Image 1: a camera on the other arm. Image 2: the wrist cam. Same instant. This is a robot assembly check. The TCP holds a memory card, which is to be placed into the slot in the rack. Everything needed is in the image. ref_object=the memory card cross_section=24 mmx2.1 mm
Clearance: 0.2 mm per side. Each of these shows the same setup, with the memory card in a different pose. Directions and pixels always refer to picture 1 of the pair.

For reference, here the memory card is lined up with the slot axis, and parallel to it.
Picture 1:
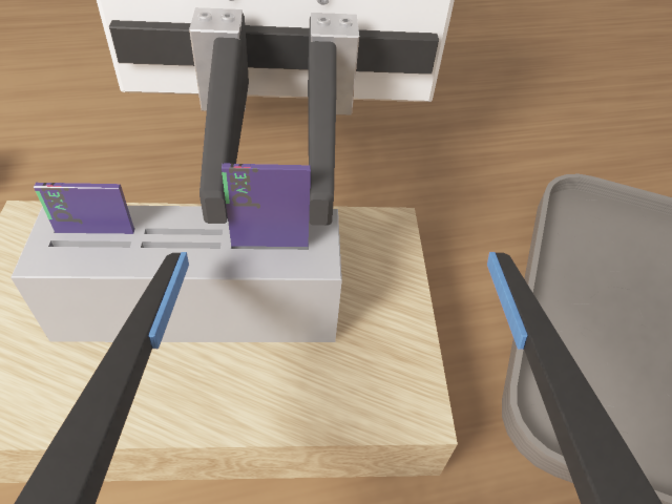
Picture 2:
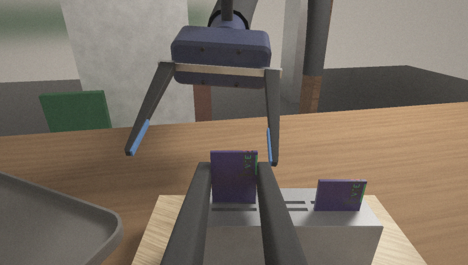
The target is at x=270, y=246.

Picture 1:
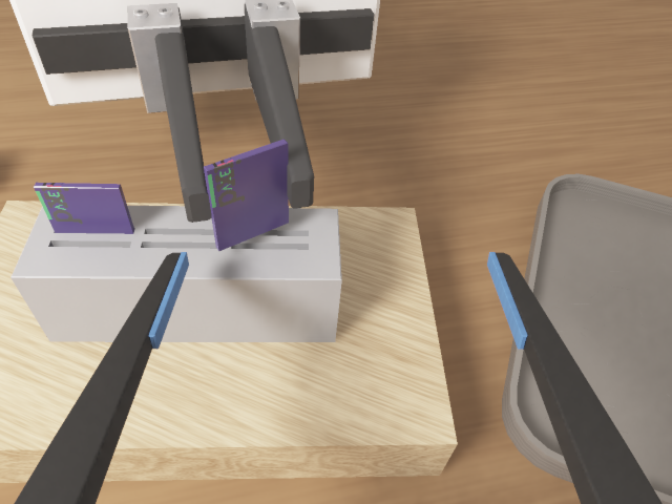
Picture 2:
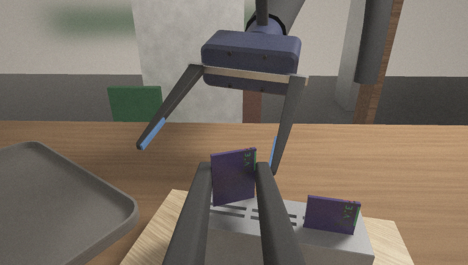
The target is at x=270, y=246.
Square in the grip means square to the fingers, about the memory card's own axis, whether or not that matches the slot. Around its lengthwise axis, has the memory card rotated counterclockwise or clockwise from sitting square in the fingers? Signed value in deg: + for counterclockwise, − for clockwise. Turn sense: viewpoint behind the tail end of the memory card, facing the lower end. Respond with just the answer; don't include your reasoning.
19

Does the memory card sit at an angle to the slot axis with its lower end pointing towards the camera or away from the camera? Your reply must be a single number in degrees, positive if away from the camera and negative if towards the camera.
0

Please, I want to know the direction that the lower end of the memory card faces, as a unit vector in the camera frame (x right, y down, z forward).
[-0.06, 0.66, 0.75]

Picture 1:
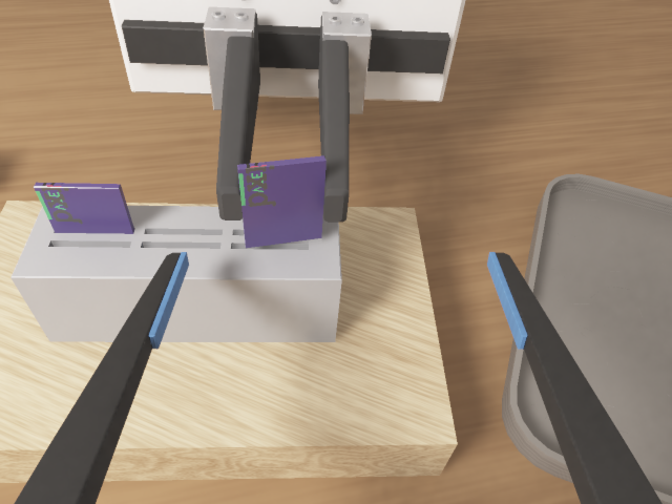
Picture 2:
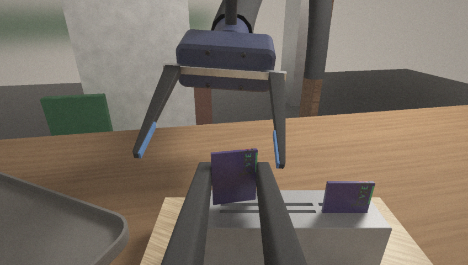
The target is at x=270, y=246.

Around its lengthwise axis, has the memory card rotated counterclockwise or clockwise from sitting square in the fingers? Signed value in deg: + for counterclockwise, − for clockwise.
11

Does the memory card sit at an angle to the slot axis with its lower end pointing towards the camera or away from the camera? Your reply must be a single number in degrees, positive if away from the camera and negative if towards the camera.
0

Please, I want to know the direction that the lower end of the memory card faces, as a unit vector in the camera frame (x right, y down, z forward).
[-0.06, 0.66, 0.75]
